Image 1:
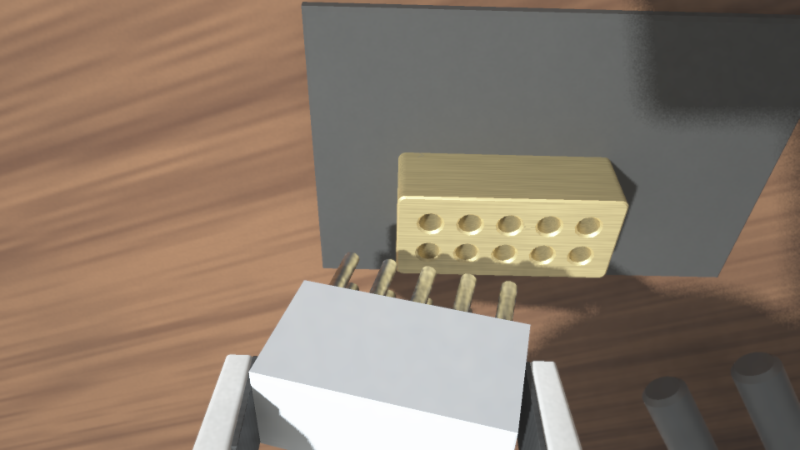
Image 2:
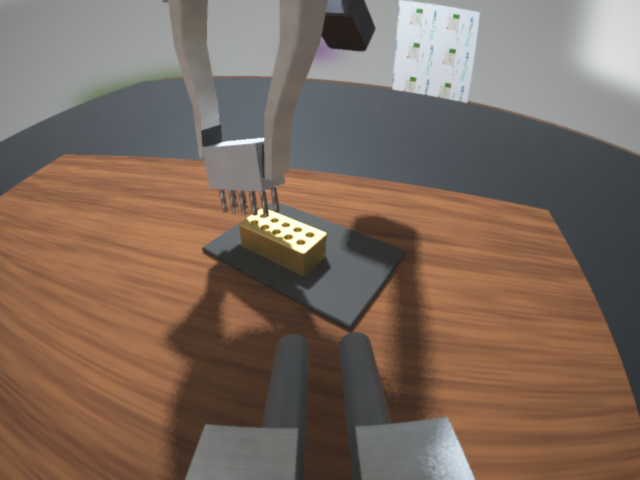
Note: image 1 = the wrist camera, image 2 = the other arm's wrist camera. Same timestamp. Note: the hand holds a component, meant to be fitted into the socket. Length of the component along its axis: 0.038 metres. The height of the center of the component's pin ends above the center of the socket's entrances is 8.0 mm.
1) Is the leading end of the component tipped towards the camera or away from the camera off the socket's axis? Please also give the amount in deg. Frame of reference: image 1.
Away, 10 degrees
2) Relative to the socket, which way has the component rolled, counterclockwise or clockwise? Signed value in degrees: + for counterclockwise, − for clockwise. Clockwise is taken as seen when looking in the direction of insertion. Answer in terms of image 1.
0
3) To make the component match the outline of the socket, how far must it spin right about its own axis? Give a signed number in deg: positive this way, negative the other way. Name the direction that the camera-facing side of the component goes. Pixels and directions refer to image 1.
0
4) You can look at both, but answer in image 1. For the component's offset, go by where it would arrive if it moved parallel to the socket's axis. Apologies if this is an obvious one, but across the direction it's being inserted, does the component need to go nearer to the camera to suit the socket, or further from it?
nearer
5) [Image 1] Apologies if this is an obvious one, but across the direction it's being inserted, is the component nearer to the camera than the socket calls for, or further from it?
further
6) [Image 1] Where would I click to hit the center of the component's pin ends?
(427, 288)
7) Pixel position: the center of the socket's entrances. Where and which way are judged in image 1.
(507, 240)
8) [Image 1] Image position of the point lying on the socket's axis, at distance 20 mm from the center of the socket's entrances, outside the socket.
(520, 315)
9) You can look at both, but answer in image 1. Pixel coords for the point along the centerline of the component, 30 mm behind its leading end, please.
(389, 401)
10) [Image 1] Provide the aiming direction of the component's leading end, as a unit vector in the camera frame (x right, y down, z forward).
[0.24, -0.54, 0.81]
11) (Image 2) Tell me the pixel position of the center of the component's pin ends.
(250, 211)
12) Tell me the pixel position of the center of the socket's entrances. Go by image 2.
(281, 228)
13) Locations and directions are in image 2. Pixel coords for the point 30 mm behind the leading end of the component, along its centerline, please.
(240, 156)
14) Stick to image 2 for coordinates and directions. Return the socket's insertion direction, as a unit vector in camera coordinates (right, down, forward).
[-0.03, 0.81, 0.59]
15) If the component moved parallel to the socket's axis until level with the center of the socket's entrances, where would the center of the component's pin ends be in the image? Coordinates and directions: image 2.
(251, 223)
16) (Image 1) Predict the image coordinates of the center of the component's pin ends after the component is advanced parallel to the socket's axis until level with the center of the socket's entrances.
(426, 260)
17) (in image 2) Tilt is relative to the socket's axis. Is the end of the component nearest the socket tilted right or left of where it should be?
right
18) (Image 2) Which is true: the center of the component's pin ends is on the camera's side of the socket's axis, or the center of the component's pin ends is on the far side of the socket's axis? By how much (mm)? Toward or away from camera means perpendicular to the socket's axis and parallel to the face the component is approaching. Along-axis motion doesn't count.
Far side, 6.7 mm
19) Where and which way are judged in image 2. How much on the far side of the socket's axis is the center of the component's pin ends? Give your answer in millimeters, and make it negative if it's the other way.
6.7
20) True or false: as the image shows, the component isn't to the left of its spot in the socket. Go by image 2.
False
